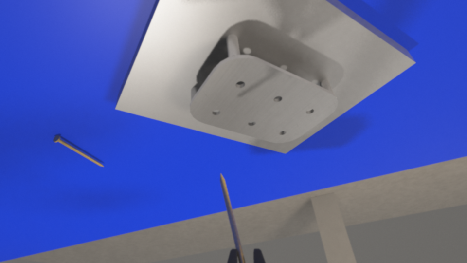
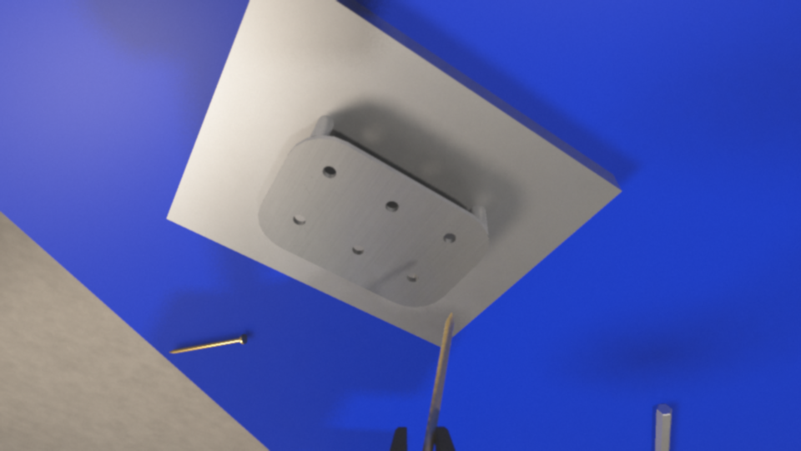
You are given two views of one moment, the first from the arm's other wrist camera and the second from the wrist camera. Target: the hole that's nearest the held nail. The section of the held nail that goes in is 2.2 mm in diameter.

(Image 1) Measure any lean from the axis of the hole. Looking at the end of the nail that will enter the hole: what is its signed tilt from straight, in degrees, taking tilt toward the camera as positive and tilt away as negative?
-3°

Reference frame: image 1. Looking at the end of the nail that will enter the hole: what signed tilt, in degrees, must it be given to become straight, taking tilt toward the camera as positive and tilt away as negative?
3°

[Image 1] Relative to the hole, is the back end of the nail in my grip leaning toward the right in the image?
Yes

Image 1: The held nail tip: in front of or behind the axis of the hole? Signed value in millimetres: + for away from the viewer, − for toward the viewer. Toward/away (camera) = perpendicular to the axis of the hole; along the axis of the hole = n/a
1.4

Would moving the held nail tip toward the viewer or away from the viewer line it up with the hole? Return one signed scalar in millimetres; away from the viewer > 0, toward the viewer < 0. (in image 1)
-1.4

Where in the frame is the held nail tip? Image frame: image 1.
[220, 173]

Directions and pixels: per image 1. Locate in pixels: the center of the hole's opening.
[216, 112]

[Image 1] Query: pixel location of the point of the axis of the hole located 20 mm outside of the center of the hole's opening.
[218, 147]

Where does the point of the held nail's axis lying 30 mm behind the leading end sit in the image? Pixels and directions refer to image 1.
[238, 245]

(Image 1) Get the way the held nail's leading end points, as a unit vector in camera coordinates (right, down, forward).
[-0.23, -0.77, 0.59]

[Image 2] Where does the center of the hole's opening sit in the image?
[449, 238]

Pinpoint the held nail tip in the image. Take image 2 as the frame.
[451, 312]

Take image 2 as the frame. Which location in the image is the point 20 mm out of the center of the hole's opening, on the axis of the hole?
[450, 283]

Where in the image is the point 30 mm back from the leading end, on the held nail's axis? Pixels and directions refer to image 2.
[432, 422]

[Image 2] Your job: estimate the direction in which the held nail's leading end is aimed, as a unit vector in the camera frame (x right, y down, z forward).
[0.22, -0.63, 0.74]

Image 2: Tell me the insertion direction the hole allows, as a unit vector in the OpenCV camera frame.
[0.08, -0.61, 0.79]

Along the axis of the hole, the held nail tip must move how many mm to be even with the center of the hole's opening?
32.3 mm

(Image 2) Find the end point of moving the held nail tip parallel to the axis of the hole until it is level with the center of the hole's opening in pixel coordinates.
[450, 234]

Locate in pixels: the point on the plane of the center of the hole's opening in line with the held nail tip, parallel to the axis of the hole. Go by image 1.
[216, 114]

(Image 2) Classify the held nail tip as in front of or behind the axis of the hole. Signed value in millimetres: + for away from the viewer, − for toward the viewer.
-1.4

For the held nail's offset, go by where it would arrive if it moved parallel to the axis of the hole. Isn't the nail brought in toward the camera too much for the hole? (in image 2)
Yes
